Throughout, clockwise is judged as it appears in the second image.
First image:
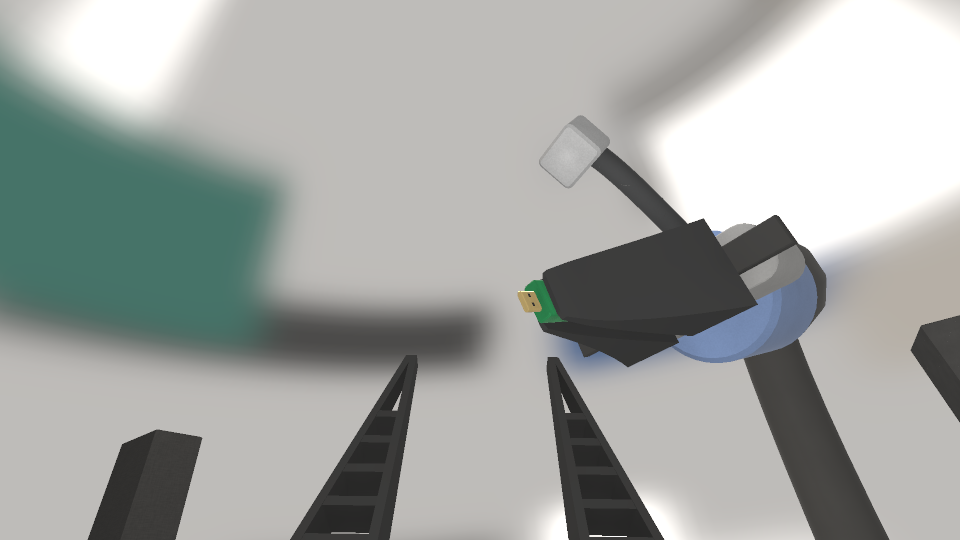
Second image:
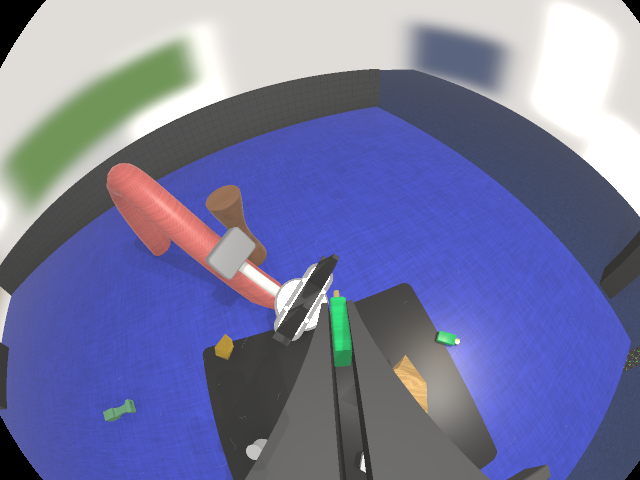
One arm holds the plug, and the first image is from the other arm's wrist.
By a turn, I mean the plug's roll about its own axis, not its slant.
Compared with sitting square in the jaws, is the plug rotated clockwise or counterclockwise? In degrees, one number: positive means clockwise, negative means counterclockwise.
4
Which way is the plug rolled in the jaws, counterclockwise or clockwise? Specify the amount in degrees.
clockwise, 4°
